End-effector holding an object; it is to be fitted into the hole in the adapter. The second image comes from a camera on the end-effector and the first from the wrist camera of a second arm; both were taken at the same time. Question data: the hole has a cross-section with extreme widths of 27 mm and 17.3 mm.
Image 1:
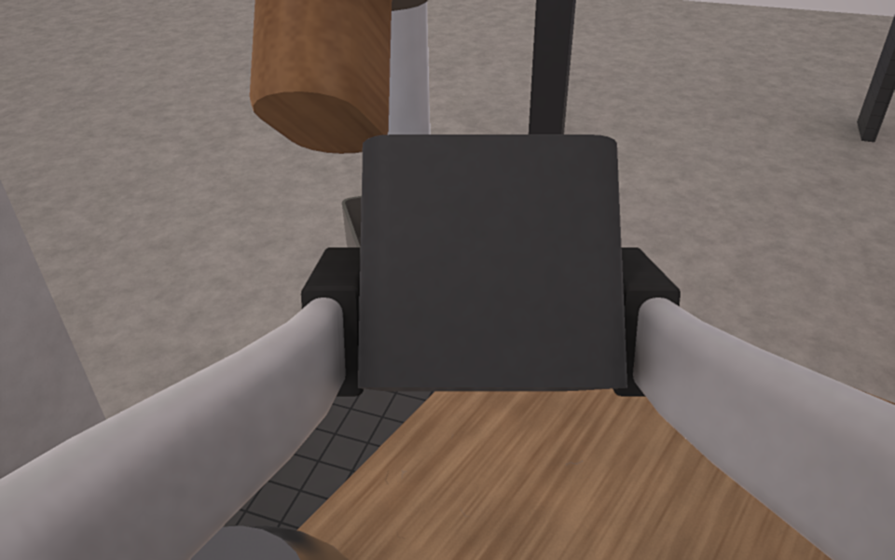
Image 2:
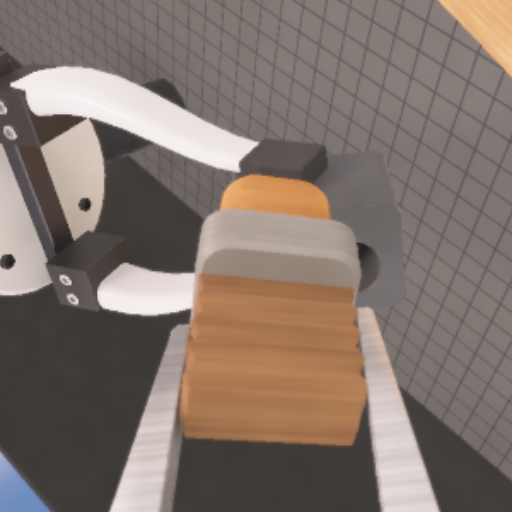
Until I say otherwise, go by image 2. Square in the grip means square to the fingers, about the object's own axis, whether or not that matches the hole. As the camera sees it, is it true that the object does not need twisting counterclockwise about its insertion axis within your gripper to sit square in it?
No
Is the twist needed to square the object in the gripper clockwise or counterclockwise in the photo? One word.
counterclockwise
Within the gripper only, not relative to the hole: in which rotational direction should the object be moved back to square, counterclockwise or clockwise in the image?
Counterclockwise
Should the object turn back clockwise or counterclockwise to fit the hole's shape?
counterclockwise
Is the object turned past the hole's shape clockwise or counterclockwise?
clockwise
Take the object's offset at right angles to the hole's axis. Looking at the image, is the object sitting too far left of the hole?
Yes
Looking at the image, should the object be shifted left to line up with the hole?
No
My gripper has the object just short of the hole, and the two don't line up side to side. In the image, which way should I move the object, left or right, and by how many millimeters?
Right, 12.7 mm
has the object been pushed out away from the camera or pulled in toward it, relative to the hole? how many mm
pulled in toward the camera, 25.2 mm
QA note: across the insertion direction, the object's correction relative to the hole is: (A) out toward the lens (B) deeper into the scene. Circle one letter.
B
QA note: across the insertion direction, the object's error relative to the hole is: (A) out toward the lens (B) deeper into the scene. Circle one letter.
A
